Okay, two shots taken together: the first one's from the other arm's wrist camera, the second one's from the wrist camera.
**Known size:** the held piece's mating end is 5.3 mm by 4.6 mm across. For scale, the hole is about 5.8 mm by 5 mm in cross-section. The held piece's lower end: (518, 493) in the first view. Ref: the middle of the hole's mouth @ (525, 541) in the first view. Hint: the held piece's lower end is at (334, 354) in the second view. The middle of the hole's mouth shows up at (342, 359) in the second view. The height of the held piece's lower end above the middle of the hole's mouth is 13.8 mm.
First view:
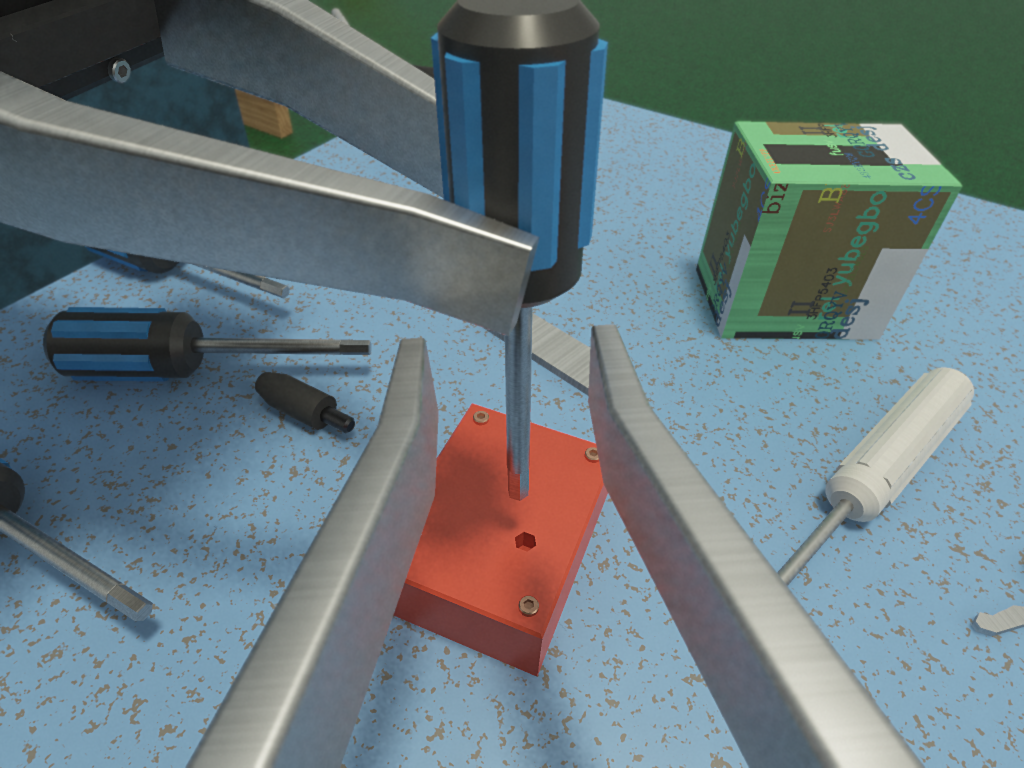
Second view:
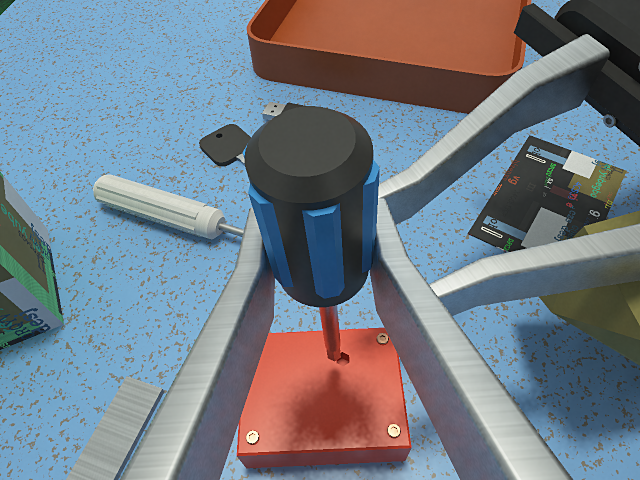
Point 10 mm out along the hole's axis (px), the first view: (527, 518)
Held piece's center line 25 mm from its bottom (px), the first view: (518, 418)
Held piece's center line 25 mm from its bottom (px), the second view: (330, 326)
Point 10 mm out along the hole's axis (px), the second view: (342, 348)
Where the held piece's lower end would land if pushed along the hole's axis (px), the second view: (334, 369)
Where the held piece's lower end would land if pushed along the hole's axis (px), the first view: (516, 525)

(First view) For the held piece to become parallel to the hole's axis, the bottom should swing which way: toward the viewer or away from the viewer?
Away

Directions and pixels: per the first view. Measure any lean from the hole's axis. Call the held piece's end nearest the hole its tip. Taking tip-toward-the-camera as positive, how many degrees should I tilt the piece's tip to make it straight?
-2.7 degrees

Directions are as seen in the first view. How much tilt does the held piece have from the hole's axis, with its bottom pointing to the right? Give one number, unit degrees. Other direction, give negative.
2.2

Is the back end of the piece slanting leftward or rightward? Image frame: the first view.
It slants leftward.

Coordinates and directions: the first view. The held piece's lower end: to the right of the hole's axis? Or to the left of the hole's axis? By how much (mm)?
Left, 2.6 mm

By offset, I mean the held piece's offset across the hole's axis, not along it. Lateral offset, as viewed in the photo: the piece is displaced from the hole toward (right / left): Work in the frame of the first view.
Left

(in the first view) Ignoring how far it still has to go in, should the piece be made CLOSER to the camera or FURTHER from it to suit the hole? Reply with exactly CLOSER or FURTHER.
CLOSER

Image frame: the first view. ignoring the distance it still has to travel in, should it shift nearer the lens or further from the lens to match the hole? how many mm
nearer the lens, 4.3 mm

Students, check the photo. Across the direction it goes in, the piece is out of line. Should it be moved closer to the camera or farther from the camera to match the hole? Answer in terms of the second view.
Farther

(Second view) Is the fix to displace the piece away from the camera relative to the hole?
Yes
